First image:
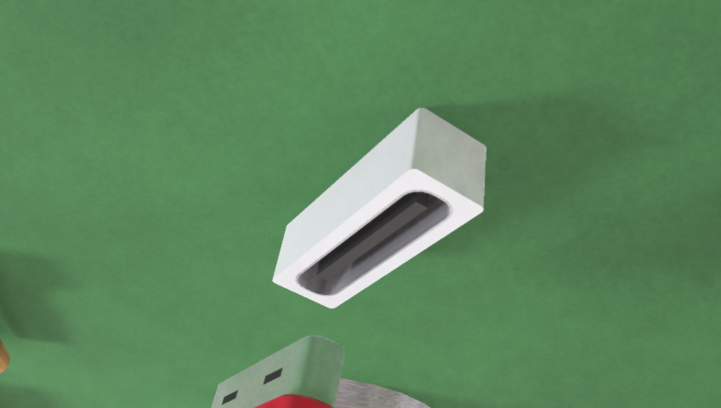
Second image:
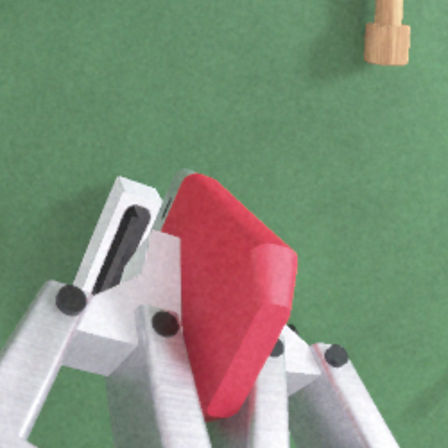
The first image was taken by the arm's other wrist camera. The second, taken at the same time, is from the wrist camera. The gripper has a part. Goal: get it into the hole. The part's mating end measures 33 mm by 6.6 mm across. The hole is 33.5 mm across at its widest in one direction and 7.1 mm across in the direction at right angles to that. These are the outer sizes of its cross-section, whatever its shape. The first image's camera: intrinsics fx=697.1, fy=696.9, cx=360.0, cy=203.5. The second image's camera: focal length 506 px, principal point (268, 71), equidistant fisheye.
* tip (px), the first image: (276, 368)
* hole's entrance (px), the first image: (366, 249)
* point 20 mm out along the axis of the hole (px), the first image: (345, 374)
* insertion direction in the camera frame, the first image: [0.15, -0.78, 0.61]
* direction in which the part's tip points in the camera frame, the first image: [0.17, -0.80, 0.57]
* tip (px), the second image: (163, 233)
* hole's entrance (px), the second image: (118, 260)
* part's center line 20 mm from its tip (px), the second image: (187, 273)
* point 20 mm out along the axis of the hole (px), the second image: (131, 302)
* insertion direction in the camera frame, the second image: [-0.41, -0.17, 0.90]
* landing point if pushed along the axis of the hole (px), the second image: (150, 207)
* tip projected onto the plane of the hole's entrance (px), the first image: (296, 286)

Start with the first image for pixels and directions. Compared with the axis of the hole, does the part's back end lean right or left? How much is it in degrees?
1° left

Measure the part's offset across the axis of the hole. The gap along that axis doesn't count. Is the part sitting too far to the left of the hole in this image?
Yes

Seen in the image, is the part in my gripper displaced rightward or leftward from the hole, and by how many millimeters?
Leftward, 9.6 mm

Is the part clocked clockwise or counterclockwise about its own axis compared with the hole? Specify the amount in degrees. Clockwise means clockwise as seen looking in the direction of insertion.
0°

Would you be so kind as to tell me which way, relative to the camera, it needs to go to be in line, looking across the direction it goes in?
Toward the camera

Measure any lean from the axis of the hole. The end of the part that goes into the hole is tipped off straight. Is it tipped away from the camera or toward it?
toward
